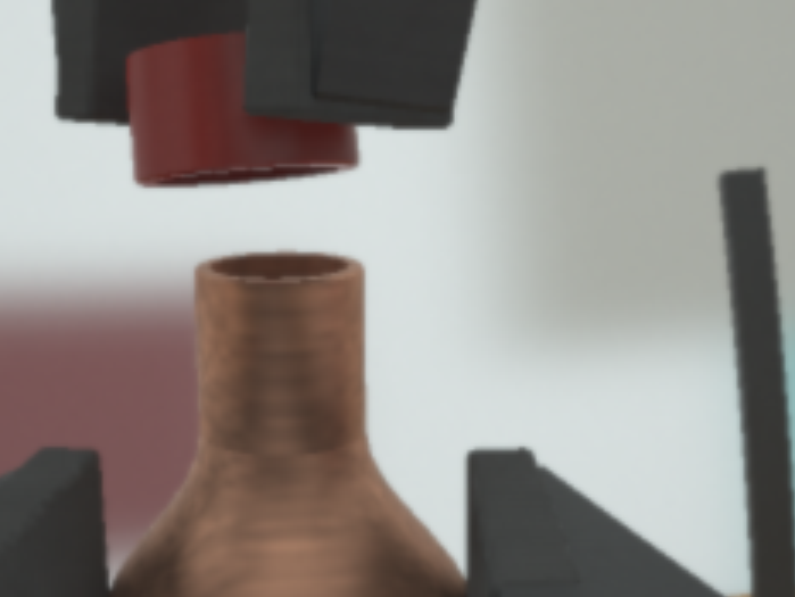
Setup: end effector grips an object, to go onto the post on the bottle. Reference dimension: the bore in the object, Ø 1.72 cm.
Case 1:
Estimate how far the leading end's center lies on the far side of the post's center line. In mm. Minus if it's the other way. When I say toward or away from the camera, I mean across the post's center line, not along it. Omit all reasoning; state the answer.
-2

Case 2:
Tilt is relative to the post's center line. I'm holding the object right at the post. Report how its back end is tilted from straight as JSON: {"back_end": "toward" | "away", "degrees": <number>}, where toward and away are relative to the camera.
{"back_end": "away", "degrees": 10}

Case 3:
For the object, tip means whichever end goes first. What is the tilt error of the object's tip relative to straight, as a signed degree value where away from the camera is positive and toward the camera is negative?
-10°

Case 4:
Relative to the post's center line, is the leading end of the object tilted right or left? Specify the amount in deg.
4° right
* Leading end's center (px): (247, 176)
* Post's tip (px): (279, 265)
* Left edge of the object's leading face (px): (134, 185)
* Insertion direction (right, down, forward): [0.01, 1.00, 0.06]
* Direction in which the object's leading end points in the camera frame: [0.09, 0.99, -0.11]
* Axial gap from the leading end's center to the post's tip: 9 mm
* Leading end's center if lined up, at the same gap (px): (277, 173)
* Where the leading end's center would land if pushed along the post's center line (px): (249, 270)
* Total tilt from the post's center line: 11°
